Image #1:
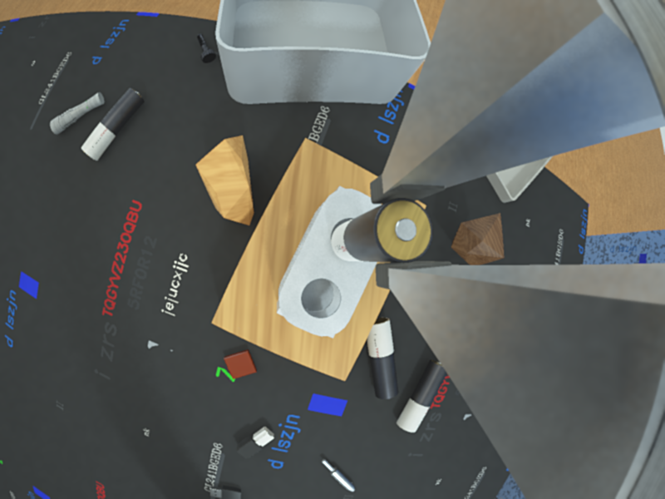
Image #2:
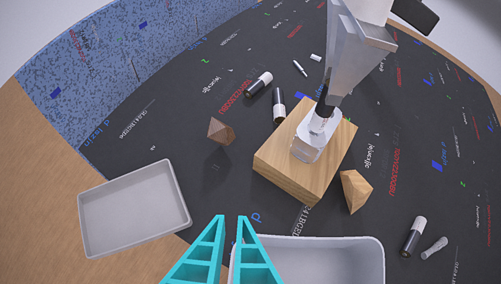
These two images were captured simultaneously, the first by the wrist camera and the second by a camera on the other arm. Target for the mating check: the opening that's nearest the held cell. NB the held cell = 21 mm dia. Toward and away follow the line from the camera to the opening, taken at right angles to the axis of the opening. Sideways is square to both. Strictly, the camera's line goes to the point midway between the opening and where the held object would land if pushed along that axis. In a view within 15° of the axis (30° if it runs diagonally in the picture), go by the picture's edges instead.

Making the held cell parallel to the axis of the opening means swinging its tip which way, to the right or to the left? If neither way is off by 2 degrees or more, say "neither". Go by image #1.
neither

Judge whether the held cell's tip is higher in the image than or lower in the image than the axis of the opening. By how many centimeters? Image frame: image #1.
Lower, 0.23 cm

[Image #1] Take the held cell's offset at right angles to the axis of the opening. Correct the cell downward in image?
No

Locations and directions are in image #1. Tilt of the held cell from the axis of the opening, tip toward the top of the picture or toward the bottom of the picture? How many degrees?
0 degrees
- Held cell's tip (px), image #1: (350, 241)
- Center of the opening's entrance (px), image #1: (350, 237)
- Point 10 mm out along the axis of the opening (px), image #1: (355, 236)
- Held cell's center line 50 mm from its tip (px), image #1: (382, 234)
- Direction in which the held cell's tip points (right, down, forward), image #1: [-0.19, 0.03, 0.98]
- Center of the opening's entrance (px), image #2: (315, 129)
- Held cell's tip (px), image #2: (316, 126)
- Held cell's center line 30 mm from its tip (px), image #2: (323, 110)
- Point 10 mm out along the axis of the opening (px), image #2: (317, 124)
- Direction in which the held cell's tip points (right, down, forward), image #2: [-0.04, 0.56, 0.83]
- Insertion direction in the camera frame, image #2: [-0.04, 0.55, 0.83]
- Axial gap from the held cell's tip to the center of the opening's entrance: 0.21 cm
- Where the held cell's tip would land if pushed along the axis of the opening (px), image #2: (316, 127)
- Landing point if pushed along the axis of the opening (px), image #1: (349, 241)
